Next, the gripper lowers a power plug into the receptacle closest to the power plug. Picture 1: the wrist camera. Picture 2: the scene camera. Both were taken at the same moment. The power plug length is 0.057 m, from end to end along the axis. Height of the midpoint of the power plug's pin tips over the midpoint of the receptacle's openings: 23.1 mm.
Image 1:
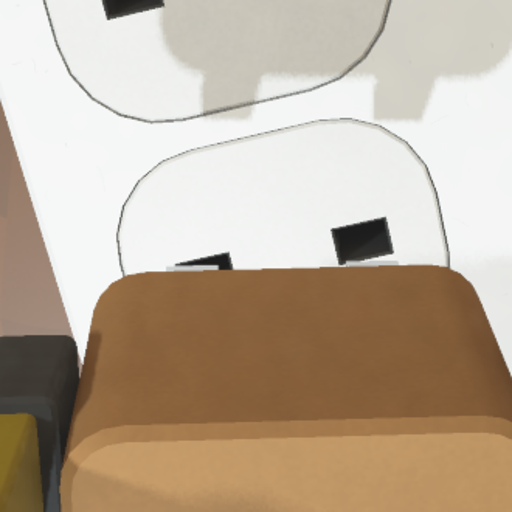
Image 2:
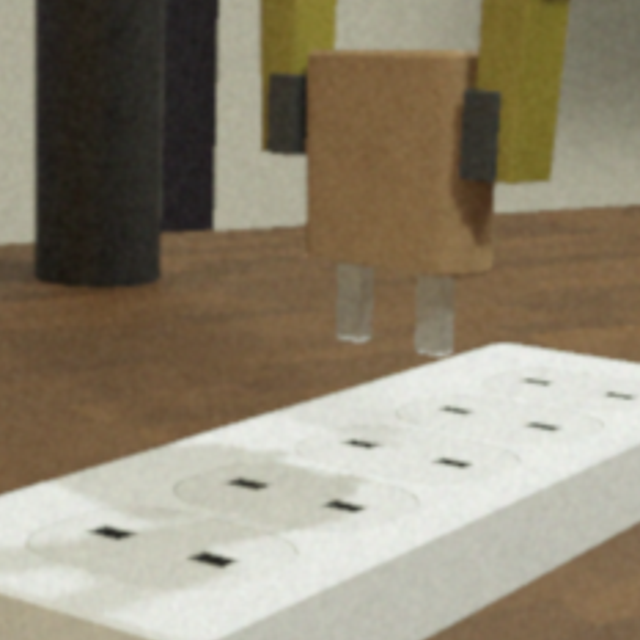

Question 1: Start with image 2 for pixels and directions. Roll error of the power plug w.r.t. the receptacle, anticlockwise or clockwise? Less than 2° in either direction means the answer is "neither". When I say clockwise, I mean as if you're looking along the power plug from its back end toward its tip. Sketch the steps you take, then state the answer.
Across its tip, its midline runs from (343, 336) to (445, 355)
Matched to the receptacle, that would run from (333, 338) to (454, 353)
So it's rolled about 12° clockwise
Answer: Clockwise

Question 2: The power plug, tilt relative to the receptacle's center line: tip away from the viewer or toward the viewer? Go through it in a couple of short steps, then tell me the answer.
If it were straight, the power plug would be seen about 79° from end-on
It's seen about 81° from end-on
Its back end leans 81 - 79 = 2° away from the viewer, so its tip points toward the viewer
Answer: Toward

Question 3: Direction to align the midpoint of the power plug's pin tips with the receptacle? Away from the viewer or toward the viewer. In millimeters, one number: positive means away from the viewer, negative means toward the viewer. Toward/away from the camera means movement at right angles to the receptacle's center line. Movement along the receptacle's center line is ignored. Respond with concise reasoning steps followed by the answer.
Image 2: tip at (393, 345), receptacle at (406, 453)
Image 1: tip at (282, 277), receptacle at (284, 258)
Let g be the gap along the axis, d the offset away from image 2's camera, and s the offset to the right in image 2
s ≈ -3.8 mm
In image 2 it looks 21.3 mm out along the axis: 0.97 g + 0.26 d = 21.3
In image 1 it looks -0.2 mm across the axis (right is positive): 0.7 d - 0.71 s = -0.2
Solving: g = 23.1 mm, d = -4.1 mm
Answer: 4.1

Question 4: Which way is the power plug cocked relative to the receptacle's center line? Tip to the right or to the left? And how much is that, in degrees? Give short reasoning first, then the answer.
Tip at (393, 345)
50 mm back along its center line: (400, 89)
If it were straight, that would be at (405, 89)
The difference has a component of 5.4 px to the left
At about 5.2 px/mm, that's 5.4 / 5.2 = 1.0 mm
Its back end leans asin(1.0 / 50) = 1° that way, so its tip points to the right
Answer: 1° right
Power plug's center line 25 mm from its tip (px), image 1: (290, 357)
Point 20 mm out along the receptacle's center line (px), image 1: (283, 310)
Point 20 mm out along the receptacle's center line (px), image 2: (411, 357)
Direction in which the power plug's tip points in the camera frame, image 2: [-0.01, 0.98, 0.22]
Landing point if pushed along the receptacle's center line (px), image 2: (387, 457)
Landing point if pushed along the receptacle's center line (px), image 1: (282, 219)

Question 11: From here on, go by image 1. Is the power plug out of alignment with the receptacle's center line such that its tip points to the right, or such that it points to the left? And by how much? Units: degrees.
2° left

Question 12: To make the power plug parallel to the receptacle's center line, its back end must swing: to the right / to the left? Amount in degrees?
2° left
